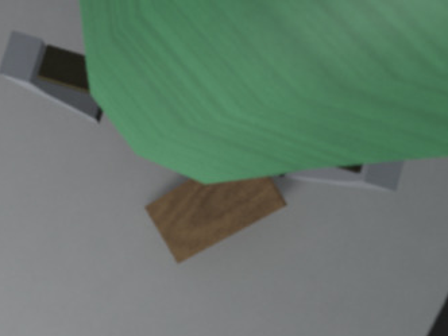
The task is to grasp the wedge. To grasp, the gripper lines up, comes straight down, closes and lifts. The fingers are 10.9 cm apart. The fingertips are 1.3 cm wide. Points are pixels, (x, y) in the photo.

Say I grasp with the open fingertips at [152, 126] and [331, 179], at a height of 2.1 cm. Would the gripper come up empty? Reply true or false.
true
